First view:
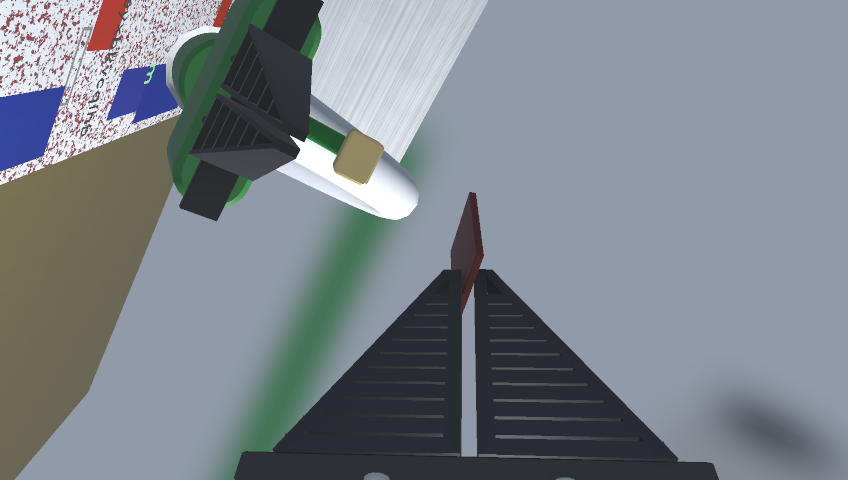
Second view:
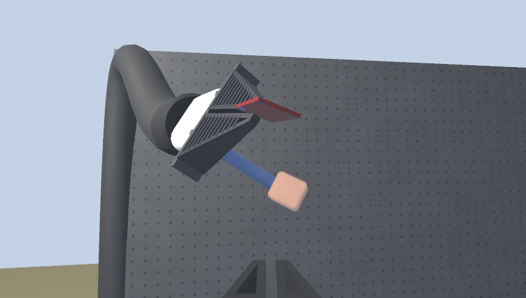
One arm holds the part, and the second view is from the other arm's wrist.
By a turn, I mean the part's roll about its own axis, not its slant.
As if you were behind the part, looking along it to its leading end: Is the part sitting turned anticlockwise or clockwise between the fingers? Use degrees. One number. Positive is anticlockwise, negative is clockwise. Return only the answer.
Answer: -16

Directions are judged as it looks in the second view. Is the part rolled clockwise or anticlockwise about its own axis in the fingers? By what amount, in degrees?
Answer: anticlockwise, 16°

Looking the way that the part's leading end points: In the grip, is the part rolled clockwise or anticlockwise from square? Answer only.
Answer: clockwise
